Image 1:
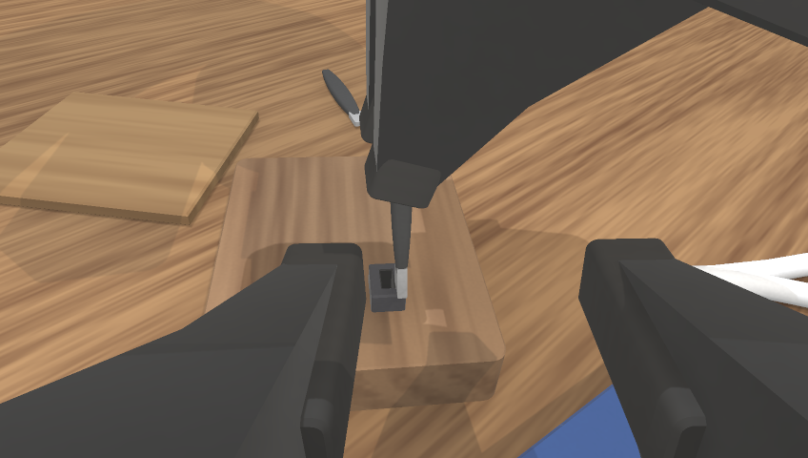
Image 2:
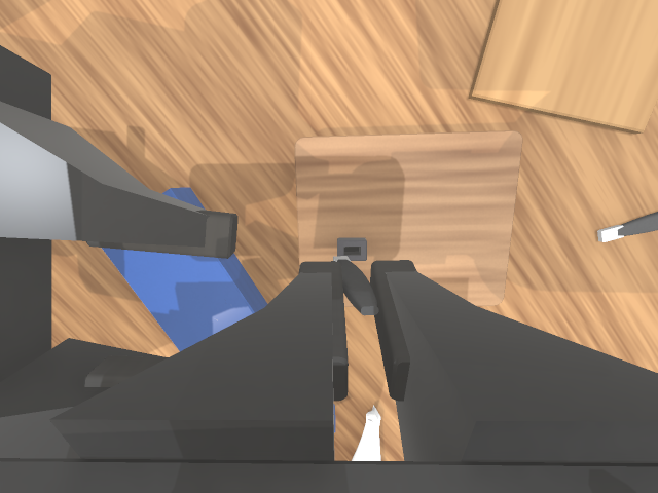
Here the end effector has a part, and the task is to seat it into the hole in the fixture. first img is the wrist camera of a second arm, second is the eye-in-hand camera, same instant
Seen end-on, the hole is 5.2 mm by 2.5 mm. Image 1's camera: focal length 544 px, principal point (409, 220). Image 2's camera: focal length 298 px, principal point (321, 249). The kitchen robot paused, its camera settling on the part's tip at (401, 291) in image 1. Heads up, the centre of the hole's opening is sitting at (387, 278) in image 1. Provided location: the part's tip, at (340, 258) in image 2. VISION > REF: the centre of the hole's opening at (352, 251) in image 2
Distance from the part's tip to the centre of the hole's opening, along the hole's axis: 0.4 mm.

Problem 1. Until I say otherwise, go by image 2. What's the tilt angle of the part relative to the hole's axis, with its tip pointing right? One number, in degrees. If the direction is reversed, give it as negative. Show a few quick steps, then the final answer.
Tip at (340, 258)
30 mm back along its center line: (355, 285)
If it were straight, that would be at (343, 290)
The difference has a component of 11.3 px right
At about 4.23 px/mm, that's 11.3 / 4.23 = 2.7 mm
Its back end leans asin(2.7 / 30) = 5° that way, so its tip points left
Answer: -5
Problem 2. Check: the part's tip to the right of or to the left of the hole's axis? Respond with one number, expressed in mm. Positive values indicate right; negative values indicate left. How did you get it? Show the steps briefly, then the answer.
Tip at (340, 258), hole at (352, 251)
Gap along the axis ≈ 0.4 mm
Pushed straight in, it lands at (339, 258)
Its miss has a component of 12.3 px left
Scale that way ≈ 2.99 px/mm
Offset = 12.3 / 2.99 = 4.1 mm
Answer: -4.1
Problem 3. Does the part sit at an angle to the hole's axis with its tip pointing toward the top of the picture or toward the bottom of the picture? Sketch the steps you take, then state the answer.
Tip at (340, 258)
30 mm back along its center line: (355, 285)
If it were straight, that would be at (343, 290)
The difference has a component of 5.1 px toward the top of the picture
At about 3.99 px/mm, that's 5.1 / 3.99 = 1.3 mm
Its back end leans asin(1.3 / 30) = 2° that way, so its tip points toward the bottom of the picture
Answer: Down
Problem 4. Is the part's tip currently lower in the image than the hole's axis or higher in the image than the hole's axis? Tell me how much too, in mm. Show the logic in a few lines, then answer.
Tip at (340, 258), hole at (352, 251)
Gap along the axis ≈ 0.4 mm
Pushed straight in, it lands at (339, 258)
Its miss has a component of 7.4 px toward the bottom of the picture
Scale that way ≈ 2.89 px/mm
Offset = 7.4 / 2.89 = 2.6 mm
Answer: 2.6 mm lower
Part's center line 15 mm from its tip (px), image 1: (400, 231)
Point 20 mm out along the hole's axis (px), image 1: (390, 202)
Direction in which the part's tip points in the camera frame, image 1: [-0.01, 0.82, 0.57]
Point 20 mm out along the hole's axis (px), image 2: (357, 267)
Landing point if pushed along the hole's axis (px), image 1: (401, 292)
